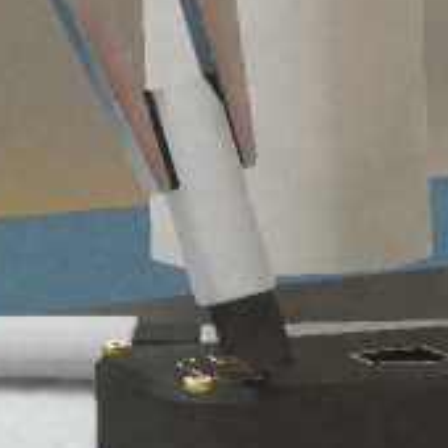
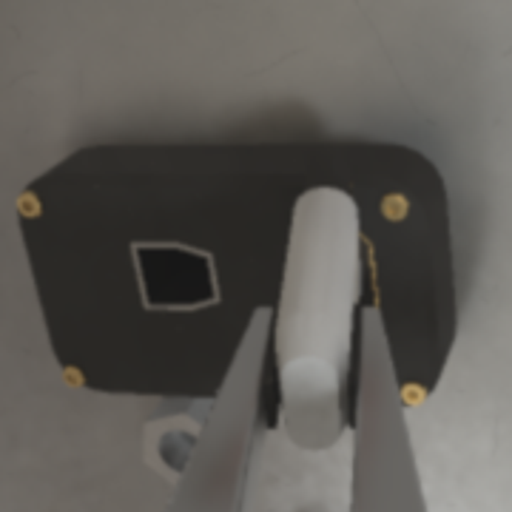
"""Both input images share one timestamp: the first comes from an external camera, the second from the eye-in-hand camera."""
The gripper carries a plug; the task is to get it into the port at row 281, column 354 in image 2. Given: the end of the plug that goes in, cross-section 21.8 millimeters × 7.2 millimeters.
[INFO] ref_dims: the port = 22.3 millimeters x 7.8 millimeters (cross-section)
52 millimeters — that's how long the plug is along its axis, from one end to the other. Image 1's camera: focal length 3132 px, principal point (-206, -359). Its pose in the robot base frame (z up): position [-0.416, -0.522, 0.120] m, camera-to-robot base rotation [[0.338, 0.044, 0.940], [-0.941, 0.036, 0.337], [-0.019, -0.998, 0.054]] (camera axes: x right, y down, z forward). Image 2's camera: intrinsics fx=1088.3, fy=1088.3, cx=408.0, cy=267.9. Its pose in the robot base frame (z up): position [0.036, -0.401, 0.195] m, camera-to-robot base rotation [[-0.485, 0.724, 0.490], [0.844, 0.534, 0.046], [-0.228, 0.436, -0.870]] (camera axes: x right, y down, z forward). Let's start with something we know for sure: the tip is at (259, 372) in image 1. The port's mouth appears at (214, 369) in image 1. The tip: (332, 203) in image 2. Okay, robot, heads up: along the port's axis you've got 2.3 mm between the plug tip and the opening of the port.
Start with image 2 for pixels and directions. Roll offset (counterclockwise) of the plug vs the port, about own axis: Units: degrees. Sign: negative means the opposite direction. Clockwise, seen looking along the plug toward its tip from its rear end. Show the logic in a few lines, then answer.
Across its tip, its midline runs from (312, 203) to (352, 203)
Matched to the port, that would run from (313, 205) to (352, 201)
So it's rolled about 7° clockwise
=> -7

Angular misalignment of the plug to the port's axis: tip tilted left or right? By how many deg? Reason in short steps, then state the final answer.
Tip at (332, 203)
50 mm back along its center line: (312, 397)
If it were straight, that would be at (231, 338)
The difference has a component of 72.8 px right
At about 6.64 px/mm, that's 72.8 / 6.64 = 11.0 mm
Its rear end leans asin(11.0 / 50) = 13° that way, so its tip points left
=> left, 13°

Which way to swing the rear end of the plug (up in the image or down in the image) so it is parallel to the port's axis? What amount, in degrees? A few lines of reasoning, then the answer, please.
Tip at (332, 203)
50 mm back along its center line: (312, 397)
If it were straight, that would be at (231, 338)
The difference has a component of 57.5 px down in the image
At about 5.94 px/mm, that's 57.5 / 5.94 = 9.7 mm
Its rear end leans asin(9.7 / 50) = 11° that way, so its tip points up in the image
=> up, 11°

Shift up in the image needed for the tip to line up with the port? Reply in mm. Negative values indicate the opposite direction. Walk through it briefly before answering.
Tip at (332, 203), port at (354, 281)
Gap along the axis ≈ 2.3 mm
Pushed straight in, it lands at (336, 198)
Its miss has a component of 81.3 px up in the image
Scale that way ≈ 4.84 px/mm
Offset = 81.3 / 4.84 = 16.8 mm
=> -16.8

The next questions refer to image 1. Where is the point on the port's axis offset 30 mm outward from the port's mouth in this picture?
(209, 201)

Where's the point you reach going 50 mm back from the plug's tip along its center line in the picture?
(176, 94)

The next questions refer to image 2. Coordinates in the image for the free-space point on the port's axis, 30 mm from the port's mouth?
(305, 361)

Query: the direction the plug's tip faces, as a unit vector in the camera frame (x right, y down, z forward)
[0.00, -0.61, 0.79]

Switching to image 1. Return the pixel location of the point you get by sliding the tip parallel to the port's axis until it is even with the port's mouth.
(260, 385)

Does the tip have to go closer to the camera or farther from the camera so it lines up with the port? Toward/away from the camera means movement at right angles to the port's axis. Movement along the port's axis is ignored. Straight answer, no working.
farther

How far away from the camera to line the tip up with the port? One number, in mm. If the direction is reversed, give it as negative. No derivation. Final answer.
15.1

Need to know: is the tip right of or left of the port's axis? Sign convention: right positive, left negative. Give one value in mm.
8.0

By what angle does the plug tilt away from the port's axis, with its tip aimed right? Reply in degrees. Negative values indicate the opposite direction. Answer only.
16
